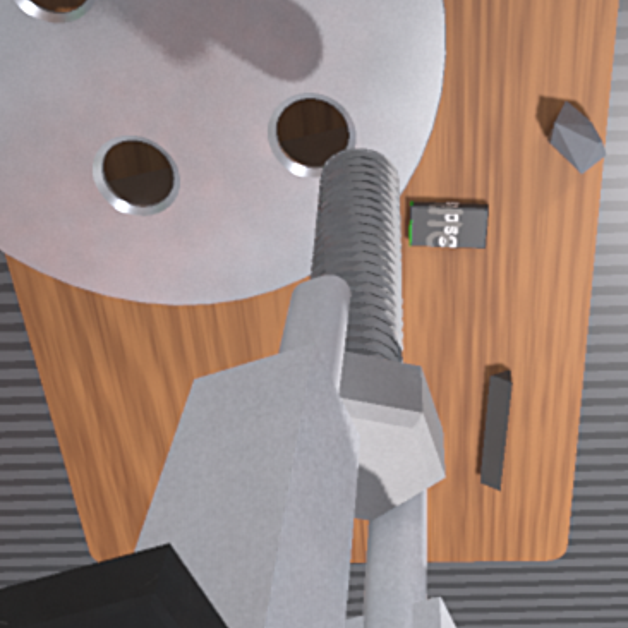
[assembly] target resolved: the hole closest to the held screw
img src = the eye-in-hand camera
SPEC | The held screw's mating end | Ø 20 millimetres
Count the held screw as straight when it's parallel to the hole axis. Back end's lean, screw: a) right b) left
a
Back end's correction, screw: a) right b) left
b
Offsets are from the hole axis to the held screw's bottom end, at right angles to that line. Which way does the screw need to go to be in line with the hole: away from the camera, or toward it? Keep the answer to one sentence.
It needs to go away from the camera.
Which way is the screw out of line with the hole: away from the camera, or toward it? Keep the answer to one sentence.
It is out of line toward the camera.
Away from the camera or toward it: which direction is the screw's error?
Toward the camera.
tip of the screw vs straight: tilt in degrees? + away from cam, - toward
-10°
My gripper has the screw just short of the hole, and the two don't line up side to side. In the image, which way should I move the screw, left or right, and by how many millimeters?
Left, 14.6 mm
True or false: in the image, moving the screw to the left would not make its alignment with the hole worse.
True
